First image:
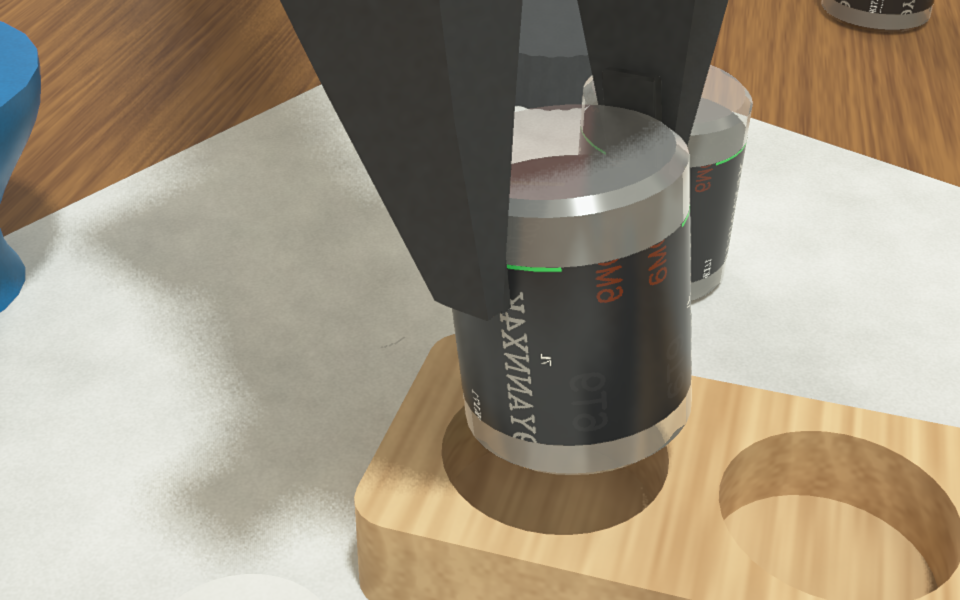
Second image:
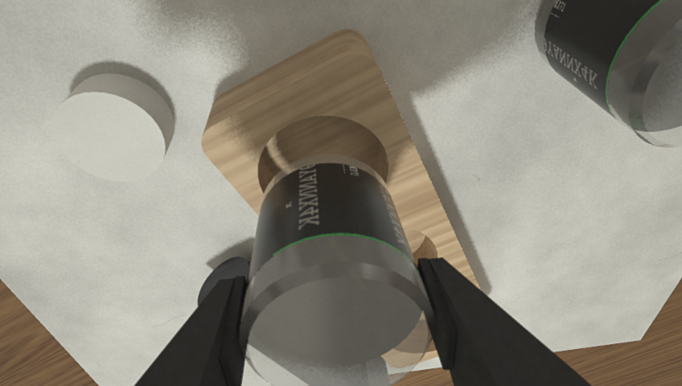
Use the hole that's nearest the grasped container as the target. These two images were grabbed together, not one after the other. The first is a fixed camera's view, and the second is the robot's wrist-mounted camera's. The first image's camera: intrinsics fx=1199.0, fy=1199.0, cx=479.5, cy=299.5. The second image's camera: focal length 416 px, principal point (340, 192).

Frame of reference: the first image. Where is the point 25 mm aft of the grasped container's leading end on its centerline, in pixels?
(570, 295)

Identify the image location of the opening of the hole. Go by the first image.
(554, 450)

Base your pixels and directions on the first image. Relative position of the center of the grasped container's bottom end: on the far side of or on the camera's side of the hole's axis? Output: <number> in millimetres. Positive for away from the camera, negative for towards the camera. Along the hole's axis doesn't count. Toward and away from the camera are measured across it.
-2.9

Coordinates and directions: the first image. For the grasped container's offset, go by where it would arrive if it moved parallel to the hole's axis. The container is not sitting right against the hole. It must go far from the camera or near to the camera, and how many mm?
Far from the camera, by 2.9 mm.

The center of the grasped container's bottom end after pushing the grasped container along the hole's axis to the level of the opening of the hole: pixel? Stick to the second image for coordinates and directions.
(324, 185)

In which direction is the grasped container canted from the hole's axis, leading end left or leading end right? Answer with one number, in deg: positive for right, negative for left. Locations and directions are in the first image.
7.3

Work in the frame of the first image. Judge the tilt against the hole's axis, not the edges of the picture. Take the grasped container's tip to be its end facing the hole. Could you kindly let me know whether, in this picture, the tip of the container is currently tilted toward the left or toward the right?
The tip is tilted toward the right.

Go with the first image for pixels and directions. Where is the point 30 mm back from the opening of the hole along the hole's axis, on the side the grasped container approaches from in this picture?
(564, 328)

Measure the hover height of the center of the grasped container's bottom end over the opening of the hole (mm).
13.4

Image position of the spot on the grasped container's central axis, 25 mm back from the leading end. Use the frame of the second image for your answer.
(331, 260)

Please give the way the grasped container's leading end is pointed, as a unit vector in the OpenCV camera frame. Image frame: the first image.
[0.10, 0.86, 0.51]

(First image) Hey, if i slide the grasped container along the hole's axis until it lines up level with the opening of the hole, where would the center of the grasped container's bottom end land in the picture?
(573, 462)

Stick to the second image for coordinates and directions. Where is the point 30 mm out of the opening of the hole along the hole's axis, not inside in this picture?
(330, 236)

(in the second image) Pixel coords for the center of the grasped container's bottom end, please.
(326, 210)

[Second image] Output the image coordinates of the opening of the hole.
(324, 174)

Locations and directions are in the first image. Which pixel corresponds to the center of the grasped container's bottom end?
(578, 410)

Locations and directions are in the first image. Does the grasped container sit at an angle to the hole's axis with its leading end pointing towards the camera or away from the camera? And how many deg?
4.4 degrees towards

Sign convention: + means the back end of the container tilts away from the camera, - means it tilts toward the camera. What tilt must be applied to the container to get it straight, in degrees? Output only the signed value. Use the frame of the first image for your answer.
-4.4
